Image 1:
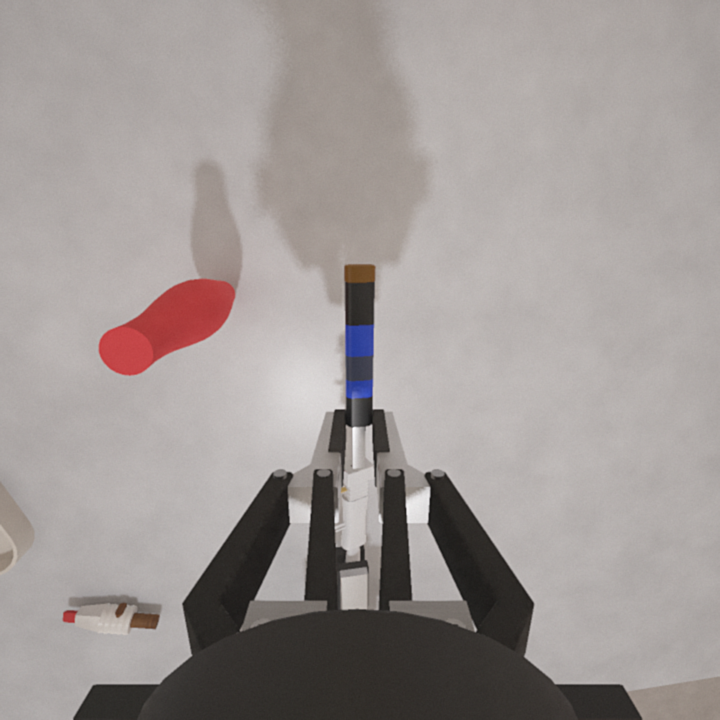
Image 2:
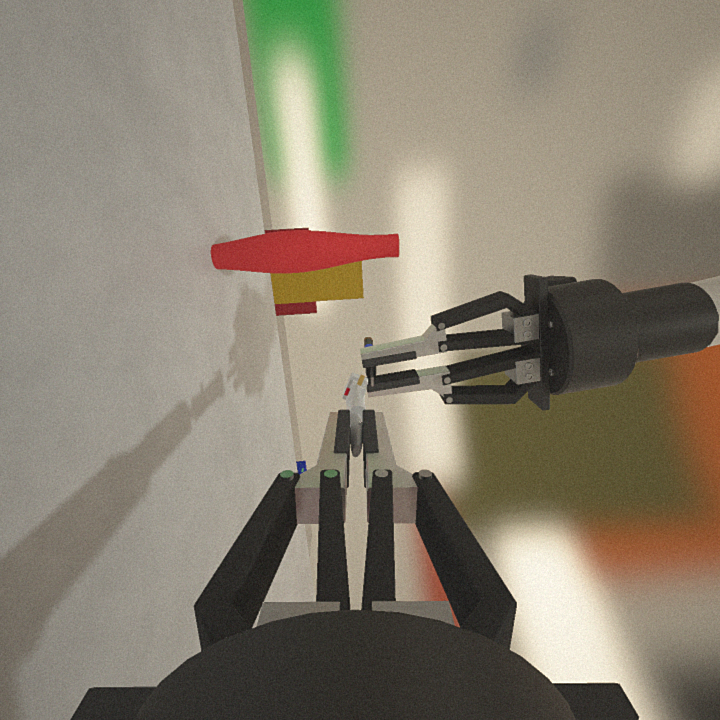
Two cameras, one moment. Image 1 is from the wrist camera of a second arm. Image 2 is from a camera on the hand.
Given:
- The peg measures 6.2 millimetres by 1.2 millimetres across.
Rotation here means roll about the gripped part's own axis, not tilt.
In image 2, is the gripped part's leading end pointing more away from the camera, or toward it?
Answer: Away

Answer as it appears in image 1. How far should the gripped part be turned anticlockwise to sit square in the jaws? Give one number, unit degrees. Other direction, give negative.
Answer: -22
